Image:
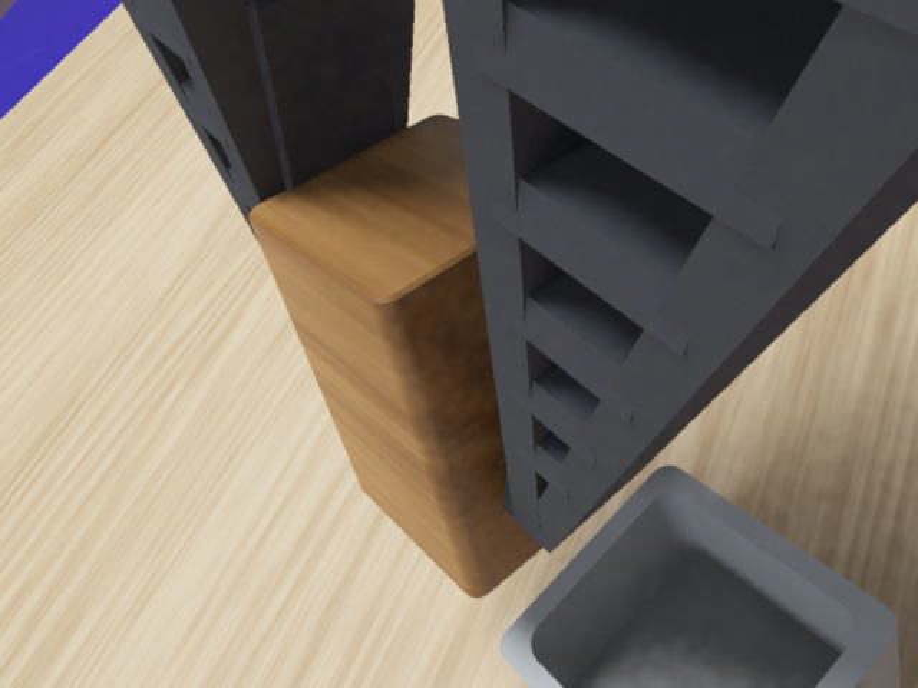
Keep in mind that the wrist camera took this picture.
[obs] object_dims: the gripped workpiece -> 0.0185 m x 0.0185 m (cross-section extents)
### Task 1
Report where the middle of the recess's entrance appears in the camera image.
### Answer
(681, 634)
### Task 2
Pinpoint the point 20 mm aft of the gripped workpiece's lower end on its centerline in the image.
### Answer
(446, 313)
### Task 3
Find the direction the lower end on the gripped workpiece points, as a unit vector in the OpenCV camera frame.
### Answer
[0.19, 0.76, 0.61]
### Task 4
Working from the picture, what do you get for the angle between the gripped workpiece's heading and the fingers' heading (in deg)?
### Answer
16
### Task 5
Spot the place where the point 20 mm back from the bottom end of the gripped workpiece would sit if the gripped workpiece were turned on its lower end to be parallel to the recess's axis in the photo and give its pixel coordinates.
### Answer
(395, 351)
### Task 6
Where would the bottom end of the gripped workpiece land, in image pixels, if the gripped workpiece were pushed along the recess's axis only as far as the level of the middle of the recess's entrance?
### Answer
(521, 523)
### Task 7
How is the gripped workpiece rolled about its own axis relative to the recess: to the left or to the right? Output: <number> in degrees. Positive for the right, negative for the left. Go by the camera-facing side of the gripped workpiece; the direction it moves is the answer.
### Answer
1
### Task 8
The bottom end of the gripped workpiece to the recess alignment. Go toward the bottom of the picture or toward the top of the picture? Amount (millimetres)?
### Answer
13.4 mm down
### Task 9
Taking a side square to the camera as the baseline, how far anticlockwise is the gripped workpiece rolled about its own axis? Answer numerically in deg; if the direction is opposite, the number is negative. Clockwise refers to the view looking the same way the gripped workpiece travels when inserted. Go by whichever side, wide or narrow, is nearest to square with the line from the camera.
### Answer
29
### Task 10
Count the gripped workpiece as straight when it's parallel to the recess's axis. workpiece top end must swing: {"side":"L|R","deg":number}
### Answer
{"side":"L","deg":11}
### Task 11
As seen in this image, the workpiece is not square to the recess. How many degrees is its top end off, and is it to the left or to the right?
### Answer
11 degrees, to the right
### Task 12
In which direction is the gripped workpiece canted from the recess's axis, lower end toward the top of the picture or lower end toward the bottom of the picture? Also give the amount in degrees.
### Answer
9° down
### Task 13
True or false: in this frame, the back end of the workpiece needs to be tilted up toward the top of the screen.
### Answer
False
